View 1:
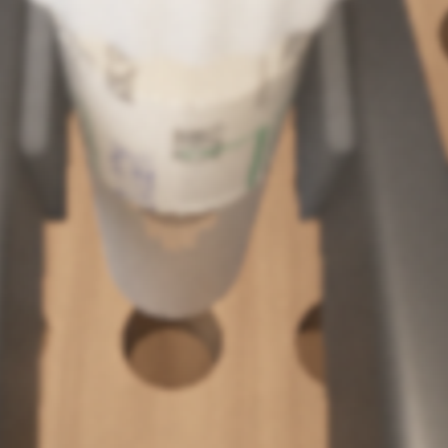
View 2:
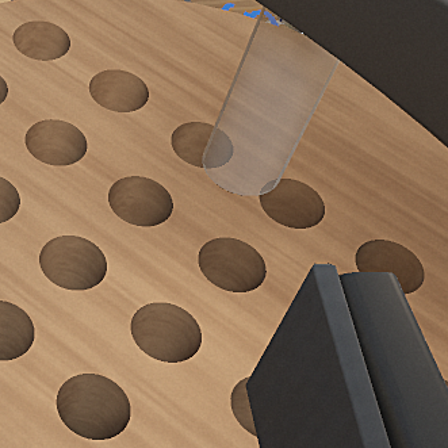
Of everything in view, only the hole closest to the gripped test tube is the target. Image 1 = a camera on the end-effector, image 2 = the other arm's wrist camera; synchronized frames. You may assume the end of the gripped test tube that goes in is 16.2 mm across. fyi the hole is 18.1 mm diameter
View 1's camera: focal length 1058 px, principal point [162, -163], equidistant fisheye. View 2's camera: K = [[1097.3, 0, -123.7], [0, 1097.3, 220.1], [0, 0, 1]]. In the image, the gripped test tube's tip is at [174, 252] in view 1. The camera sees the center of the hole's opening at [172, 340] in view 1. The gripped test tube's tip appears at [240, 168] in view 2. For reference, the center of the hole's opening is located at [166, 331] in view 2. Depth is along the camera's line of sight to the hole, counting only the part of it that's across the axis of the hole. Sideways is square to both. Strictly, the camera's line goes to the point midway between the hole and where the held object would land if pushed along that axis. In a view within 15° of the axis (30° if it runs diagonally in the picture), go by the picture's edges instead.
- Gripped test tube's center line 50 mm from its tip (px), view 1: [181, 86]
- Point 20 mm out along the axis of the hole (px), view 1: [173, 320]
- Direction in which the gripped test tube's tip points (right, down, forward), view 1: [0.00, 0.60, 0.80]
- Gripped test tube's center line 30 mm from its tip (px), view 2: [287, 64]
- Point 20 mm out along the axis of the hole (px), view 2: [186, 287]
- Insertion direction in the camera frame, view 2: [-0.03, 0.61, 0.79]
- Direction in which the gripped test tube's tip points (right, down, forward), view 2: [-0.03, 0.61, 0.79]
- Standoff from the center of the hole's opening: 64 mm
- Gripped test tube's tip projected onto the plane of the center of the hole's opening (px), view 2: [166, 332]
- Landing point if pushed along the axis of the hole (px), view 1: [170, 341]

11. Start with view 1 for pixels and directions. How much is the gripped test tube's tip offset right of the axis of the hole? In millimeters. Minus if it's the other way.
0
